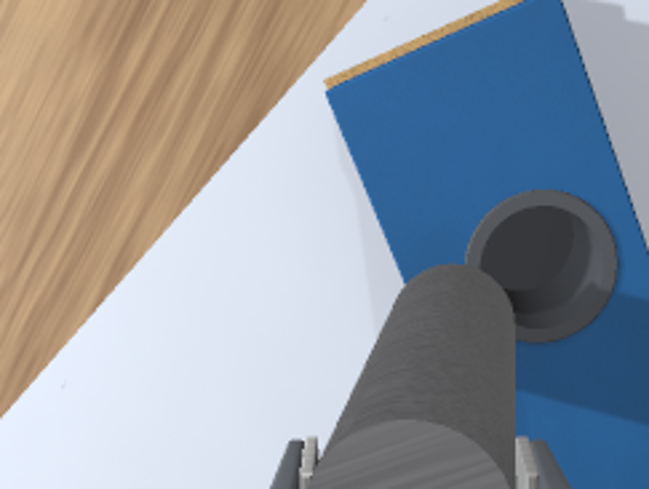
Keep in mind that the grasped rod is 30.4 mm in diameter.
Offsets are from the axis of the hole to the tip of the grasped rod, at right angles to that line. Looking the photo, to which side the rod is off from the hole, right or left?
Left
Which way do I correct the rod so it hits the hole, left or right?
right
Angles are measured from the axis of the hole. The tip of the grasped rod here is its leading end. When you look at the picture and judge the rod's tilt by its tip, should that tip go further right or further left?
The tip should go further left.
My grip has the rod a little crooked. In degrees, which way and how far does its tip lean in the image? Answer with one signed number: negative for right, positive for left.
-5°
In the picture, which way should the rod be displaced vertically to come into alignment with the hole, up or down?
Up
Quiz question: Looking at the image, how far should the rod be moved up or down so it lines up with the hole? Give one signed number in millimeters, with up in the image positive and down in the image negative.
+11.6 mm
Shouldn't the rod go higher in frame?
Yes
